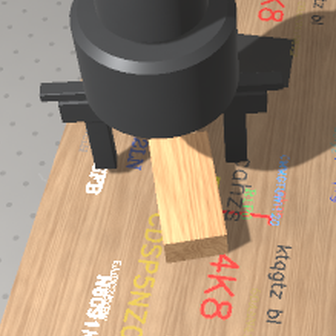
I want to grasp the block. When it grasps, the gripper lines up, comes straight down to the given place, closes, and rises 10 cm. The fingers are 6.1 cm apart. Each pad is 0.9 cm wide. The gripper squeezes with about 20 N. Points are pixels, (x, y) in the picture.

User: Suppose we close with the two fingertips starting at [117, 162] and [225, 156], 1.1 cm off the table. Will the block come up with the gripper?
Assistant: Yes.
